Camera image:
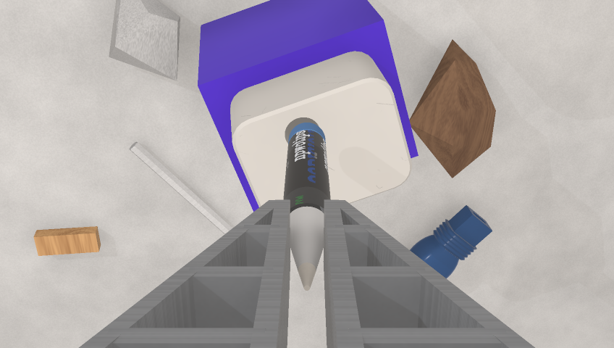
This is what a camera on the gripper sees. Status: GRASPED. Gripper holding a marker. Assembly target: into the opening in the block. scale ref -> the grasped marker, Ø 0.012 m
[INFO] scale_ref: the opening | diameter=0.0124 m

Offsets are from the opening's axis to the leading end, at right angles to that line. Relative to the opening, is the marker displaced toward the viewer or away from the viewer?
Toward the viewer
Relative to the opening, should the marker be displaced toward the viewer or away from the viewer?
Away from the viewer
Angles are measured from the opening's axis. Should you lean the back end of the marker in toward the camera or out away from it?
away
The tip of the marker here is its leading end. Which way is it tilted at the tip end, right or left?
right
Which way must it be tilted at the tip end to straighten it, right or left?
left
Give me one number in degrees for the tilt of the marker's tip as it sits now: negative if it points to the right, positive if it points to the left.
-5.1°
